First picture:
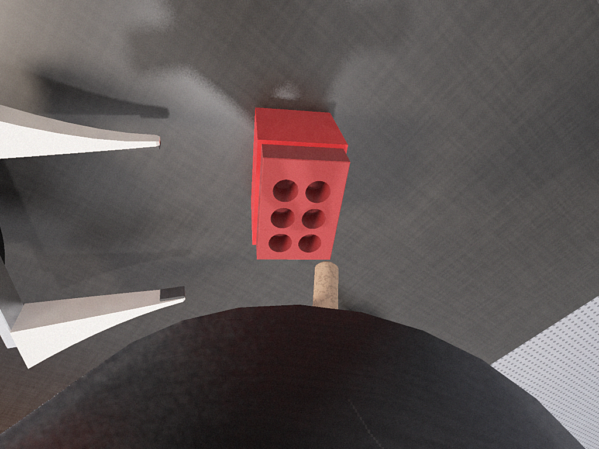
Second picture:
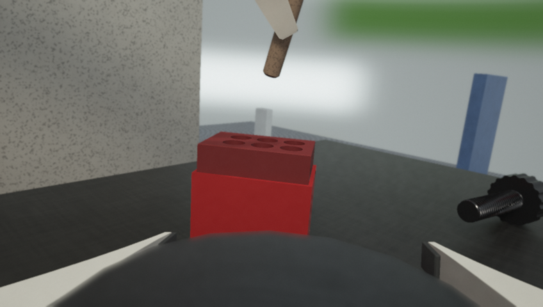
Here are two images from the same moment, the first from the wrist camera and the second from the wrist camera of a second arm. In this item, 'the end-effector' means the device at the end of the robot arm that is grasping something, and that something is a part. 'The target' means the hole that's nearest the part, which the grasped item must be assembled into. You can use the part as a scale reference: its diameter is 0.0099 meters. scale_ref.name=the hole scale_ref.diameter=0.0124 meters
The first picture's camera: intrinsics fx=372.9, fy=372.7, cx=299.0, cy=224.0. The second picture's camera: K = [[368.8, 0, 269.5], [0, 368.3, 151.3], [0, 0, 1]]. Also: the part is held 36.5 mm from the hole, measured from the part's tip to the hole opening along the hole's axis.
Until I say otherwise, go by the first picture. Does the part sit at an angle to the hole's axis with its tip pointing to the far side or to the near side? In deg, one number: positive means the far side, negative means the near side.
-11
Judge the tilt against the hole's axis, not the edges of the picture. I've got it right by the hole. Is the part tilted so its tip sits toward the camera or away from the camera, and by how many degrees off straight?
Tip toward the camera, 11°
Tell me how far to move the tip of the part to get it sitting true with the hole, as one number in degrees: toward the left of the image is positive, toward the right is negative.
14°
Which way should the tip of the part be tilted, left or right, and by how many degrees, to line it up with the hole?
Left, 14 degrees
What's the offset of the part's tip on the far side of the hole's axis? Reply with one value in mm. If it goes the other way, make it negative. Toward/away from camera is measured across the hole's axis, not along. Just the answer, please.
-0.8
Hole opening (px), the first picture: (313, 219)
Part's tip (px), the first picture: (326, 265)
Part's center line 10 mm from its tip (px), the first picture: (326, 286)
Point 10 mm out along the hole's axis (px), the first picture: (316, 230)
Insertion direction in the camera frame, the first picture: [-0.12, -0.58, 0.81]
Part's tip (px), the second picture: (270, 76)
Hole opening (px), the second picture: (267, 140)
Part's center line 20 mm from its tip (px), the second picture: (281, 40)
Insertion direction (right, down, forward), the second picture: [-0.07, 0.97, 0.22]
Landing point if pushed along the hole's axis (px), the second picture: (266, 140)
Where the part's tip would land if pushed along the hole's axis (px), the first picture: (313, 217)
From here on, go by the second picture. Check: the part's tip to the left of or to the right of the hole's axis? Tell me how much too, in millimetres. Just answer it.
0.8 mm left
